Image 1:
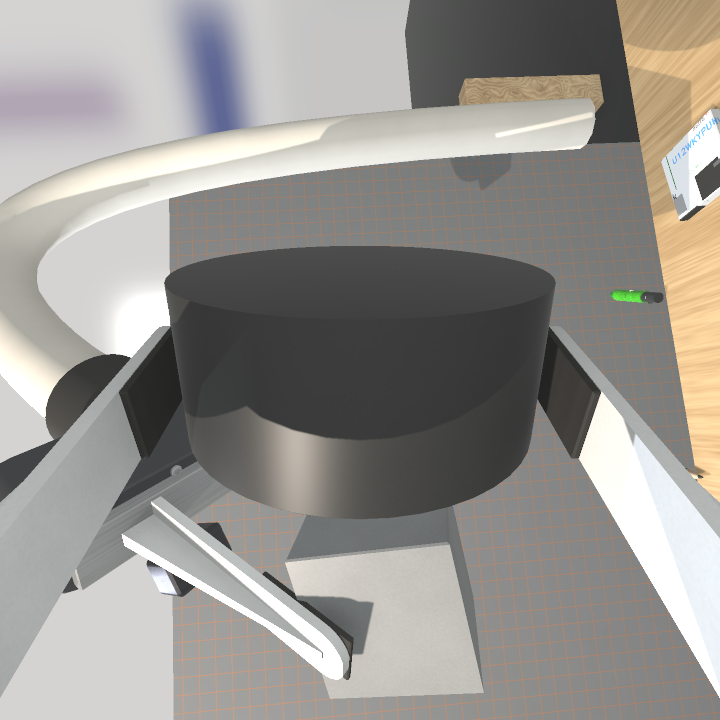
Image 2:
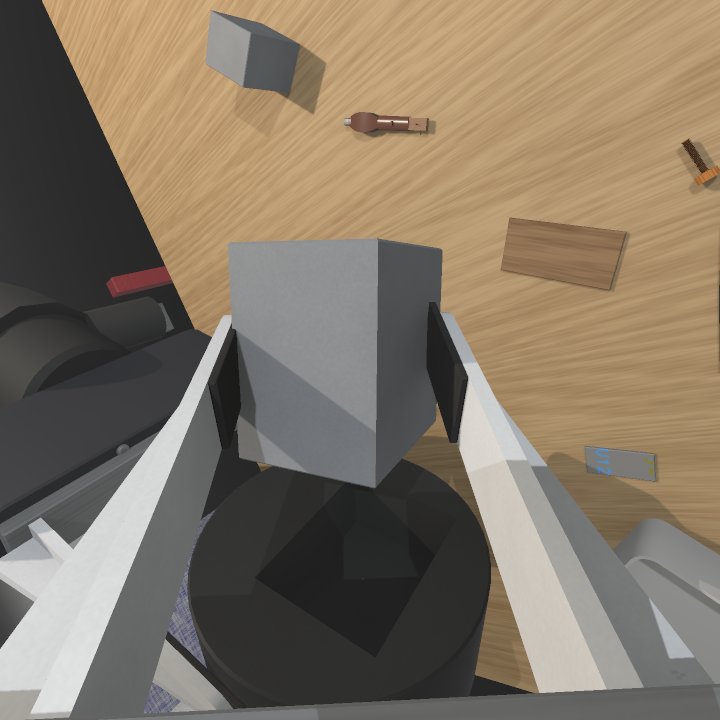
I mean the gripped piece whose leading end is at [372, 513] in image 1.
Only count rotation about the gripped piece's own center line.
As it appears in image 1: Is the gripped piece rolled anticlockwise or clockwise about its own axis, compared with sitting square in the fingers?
Anticlockwise
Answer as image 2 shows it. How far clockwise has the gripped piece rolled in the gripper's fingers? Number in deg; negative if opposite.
+28
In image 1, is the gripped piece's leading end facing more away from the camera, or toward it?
Toward
